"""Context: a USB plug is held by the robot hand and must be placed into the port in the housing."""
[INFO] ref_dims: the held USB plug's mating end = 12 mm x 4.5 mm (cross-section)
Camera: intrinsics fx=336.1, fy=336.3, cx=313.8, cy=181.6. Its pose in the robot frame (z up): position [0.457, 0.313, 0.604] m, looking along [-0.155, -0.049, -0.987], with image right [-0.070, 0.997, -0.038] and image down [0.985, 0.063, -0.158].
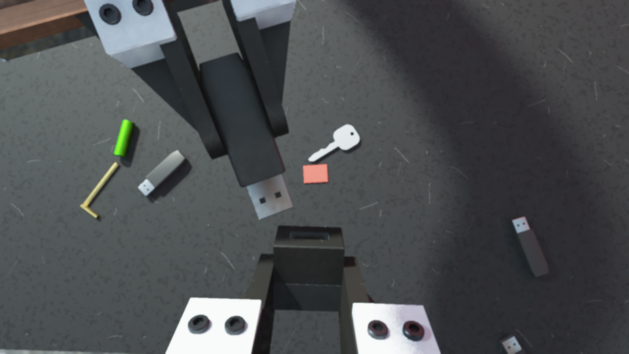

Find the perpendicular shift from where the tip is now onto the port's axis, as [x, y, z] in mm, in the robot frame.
[2.4, 11.8, 4.8]

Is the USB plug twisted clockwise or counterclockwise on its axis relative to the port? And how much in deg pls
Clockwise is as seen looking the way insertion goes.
12° counterclockwise

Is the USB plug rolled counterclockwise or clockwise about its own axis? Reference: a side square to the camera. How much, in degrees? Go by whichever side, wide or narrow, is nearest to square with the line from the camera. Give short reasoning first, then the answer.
Across its tip, its midline runs from [258, 219] to [292, 206]
Square to the camera, that would run from [258, 219] to [292, 206]
So it's rolled about 0°
Answer: 0°

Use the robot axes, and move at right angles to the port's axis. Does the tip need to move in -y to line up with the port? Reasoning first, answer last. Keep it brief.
Move right ≈ 11.1 mm, along [-0.06, 0.99, -0.10]
Move away from the camera ≈ -6.7 mm, along [-0.46, -0.12, -0.88]
y: 11.1 × 0.99 + -6.7 × -0.12 = 11.8 mm
Answer: No

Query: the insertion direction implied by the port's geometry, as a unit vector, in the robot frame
[0.88, 0.01, -0.47]

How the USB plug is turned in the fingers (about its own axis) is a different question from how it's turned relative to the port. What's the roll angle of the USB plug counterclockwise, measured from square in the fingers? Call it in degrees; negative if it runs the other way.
0

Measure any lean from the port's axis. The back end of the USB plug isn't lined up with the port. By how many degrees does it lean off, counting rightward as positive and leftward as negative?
-20°

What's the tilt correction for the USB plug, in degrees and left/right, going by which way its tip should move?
20° left

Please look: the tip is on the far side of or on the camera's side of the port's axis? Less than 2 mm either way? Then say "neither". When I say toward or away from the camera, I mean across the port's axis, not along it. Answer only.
Far side

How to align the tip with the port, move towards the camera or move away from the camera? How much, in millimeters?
6.7 mm towards

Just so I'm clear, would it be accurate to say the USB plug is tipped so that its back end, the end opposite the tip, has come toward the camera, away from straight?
No

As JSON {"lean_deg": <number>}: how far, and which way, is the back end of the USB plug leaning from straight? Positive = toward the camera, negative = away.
{"lean_deg": -11}
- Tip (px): [275, 212]
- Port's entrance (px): [309, 235]
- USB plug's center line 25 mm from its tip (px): [249, 141]
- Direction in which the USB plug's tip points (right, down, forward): [0.32, 0.93, 0.15]
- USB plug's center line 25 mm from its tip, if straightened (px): [275, 138]
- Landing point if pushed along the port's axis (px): [275, 225]
